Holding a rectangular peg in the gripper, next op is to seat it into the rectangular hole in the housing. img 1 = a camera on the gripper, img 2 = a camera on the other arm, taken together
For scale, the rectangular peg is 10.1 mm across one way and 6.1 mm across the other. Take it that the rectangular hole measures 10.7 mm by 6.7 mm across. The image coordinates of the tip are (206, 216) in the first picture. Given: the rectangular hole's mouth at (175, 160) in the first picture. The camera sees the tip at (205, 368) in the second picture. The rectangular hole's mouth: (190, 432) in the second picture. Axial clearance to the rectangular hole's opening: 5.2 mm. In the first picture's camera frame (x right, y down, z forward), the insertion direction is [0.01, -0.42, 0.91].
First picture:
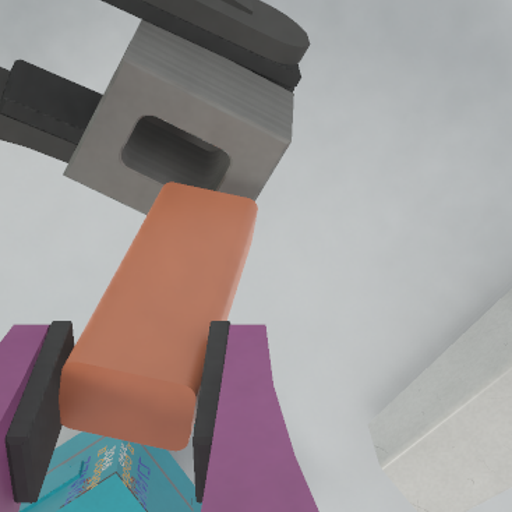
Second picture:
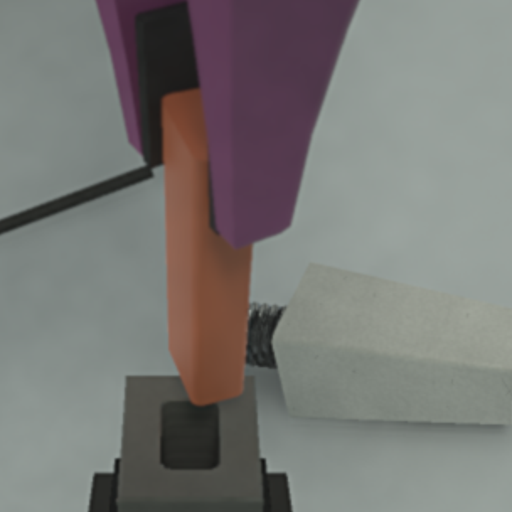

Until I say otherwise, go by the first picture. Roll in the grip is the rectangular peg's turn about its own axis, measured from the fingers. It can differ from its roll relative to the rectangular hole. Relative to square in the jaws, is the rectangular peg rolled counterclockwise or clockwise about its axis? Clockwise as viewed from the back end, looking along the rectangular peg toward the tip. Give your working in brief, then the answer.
Across its tip, its midline runs from (159, 206) to (254, 226)
Square in the fingers, that would run from (158, 214) to (255, 218)
So it's rolled about 11° clockwise
Answer: Clockwise

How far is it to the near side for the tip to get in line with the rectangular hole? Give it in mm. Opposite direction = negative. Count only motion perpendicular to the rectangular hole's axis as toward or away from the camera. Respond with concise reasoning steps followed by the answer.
The first picture: tip at (206, 216), rectangular hole at (175, 160)
The second picture: tip at (205, 368), rectangular hole at (190, 432)
Let g be the gap along the axis, d the offset away from the first picture's camera, and s the offset to the right in the first picture
s ≈ 4.6 mm
In the first picture it looks 4.7 mm out along the axis: 0.45 g + 0.89 d - 0.04 s = 4.7
In the second picture it looks 7.3 mm out along the axis: 0.68 g + 0.18 d + 0.71 s = 7.3
Solving: g = 5.2 mm, d = 2.9 mm
Answer: 2.9

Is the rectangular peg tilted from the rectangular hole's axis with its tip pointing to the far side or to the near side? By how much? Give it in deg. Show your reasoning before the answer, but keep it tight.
Tip at (206, 216)
30 mm back along its center line: (132, 390)
If it were straight, that would be at (168, 406)
The difference has a component of 7.4 px to the near side
At about 10.55 px/mm, that's 7.4 / 10.55 = 0.7 mm
Its back end leans asin(0.7 / 30) = 1° that way, so its tip points to the far side
Answer: 1 degree to the far side

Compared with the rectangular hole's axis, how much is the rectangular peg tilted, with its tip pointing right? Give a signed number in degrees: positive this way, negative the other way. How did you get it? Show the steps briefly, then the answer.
Tip at (206, 216)
30 mm back along its center line: (132, 390)
If it were straight, that would be at (168, 406)
The difference has a component of 38.7 px left
At about 13.26 px/mm, that's 38.7 / 13.26 = 2.9 mm
Its back end leans asin(2.9 / 30) = 6° that way, so its tip points right
Answer: 6

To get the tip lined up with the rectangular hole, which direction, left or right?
Left

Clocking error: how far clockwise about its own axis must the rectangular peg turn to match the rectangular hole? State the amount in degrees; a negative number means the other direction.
19

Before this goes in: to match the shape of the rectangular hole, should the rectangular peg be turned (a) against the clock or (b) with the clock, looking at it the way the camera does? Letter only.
b
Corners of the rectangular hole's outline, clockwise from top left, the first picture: (143, 111), (235, 157), (206, 206), (116, 162)
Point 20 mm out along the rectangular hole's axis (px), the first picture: (147, 258)
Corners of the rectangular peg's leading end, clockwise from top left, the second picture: (165, 343), (215, 331), (246, 393), (194, 407)
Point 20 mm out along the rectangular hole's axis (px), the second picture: (190, 292)
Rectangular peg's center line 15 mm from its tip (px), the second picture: (207, 269)
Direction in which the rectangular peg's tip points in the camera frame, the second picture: [0.00, 0.62, 0.79]
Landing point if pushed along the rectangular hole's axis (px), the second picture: (204, 400)
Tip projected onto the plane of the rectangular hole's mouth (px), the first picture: (211, 193)
